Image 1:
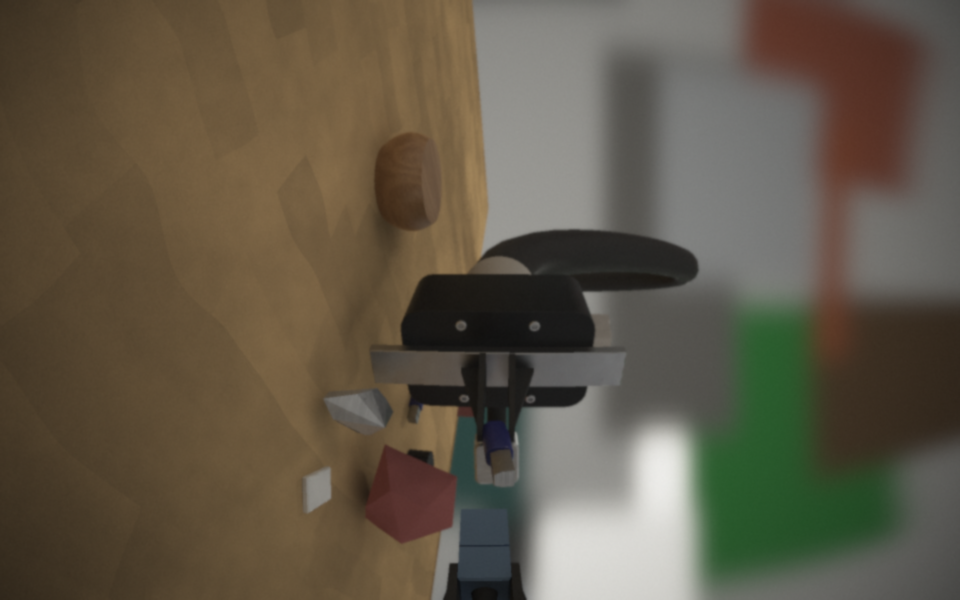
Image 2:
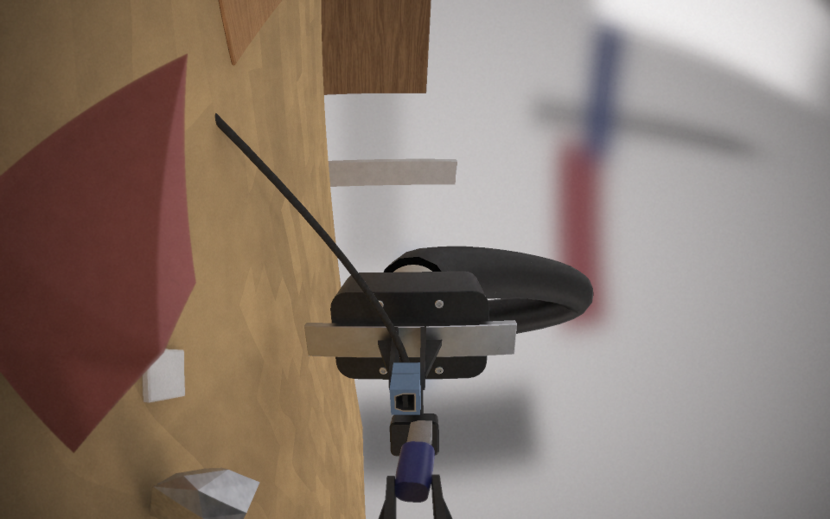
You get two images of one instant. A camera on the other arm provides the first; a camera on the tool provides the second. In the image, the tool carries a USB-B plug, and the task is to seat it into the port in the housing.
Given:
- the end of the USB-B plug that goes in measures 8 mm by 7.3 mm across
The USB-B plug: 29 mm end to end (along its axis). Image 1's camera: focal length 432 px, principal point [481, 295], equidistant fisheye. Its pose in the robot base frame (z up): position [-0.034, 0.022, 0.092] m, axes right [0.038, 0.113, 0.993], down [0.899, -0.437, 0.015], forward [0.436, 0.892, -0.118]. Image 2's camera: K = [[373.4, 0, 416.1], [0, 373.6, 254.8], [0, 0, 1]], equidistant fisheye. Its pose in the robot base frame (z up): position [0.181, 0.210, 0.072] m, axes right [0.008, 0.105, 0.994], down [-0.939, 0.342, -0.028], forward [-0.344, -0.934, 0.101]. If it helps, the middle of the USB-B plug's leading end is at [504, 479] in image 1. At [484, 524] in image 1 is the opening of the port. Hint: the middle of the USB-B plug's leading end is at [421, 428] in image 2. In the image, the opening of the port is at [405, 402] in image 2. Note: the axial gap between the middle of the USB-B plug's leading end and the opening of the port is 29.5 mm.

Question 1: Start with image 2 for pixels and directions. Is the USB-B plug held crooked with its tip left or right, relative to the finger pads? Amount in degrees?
right, 8 degrees

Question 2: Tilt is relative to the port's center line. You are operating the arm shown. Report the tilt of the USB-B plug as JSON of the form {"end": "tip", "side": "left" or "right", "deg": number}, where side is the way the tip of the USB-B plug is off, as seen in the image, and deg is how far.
{"end": "tip", "side": "right", "deg": 5}

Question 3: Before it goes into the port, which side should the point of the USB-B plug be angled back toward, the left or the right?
It should be angled back toward the left.

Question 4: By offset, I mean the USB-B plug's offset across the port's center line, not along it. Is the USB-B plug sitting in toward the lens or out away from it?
in

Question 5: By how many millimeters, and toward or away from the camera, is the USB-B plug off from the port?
9.8 mm toward the camera.

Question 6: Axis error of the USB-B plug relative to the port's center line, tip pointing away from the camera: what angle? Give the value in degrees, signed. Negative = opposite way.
-2

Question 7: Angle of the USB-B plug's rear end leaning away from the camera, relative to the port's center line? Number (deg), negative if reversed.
+2

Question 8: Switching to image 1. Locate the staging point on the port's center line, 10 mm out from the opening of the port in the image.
[483, 500]

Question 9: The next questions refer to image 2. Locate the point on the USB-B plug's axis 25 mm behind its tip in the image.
[413, 481]

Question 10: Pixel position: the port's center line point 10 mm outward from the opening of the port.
[404, 416]

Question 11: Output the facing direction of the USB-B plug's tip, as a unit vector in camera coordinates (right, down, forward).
[0.11, -0.24, 0.97]

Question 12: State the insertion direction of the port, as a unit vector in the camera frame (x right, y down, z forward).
[0.01, -0.22, 0.98]

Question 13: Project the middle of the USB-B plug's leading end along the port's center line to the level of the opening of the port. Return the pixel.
[421, 383]

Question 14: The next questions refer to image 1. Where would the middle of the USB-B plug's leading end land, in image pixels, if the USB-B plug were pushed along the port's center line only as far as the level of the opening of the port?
[508, 544]
